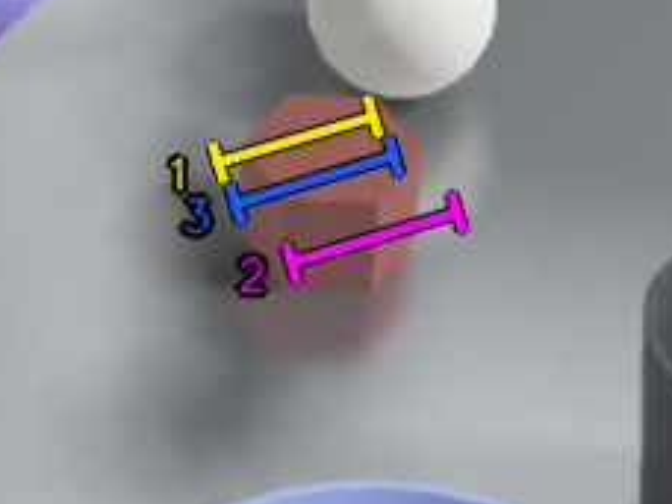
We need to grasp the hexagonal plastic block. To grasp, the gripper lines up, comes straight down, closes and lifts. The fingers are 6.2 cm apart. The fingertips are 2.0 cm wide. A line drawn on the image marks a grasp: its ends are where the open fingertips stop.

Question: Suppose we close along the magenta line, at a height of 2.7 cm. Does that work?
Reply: No
